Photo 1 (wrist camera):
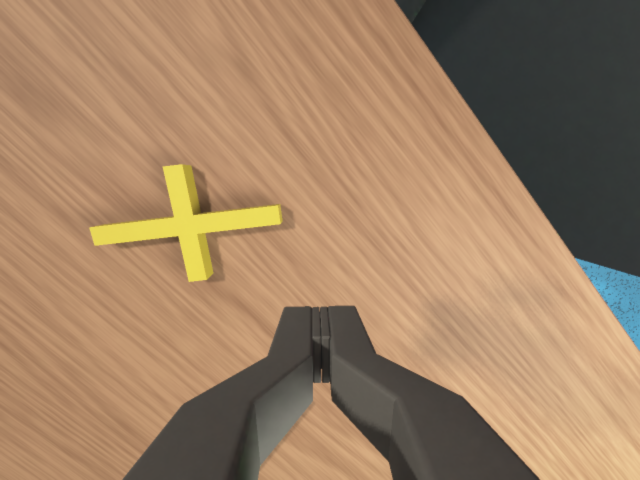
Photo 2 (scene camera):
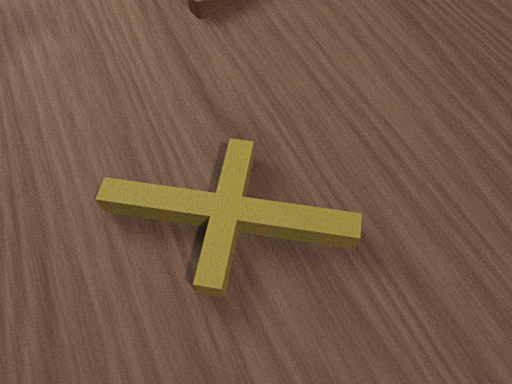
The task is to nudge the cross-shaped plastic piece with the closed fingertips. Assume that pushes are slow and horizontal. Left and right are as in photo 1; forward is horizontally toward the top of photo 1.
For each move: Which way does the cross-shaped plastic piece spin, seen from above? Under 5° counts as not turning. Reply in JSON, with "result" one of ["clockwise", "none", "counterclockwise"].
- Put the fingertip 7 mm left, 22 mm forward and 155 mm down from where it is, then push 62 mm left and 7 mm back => {"result": "none"}
